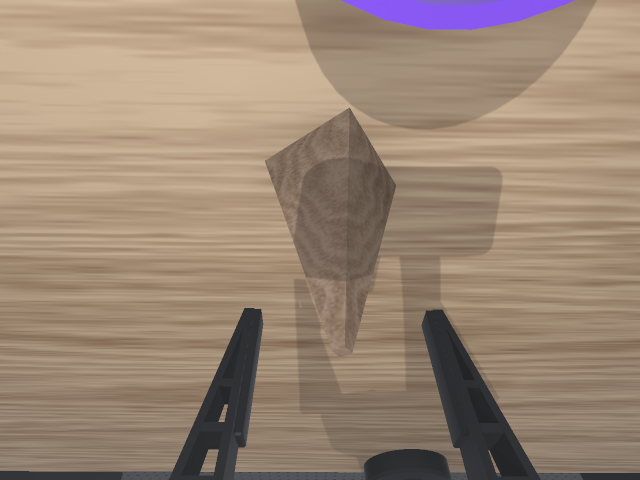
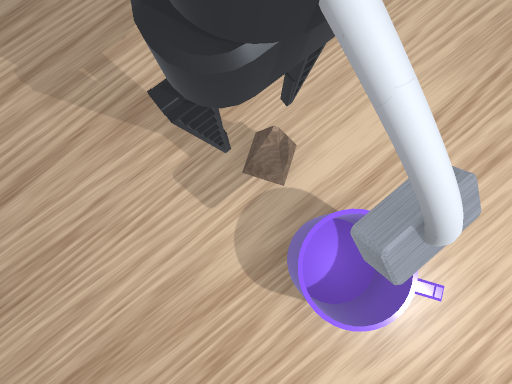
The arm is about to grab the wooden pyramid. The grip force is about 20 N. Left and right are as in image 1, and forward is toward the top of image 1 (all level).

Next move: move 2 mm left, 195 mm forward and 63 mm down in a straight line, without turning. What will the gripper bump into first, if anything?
The mug
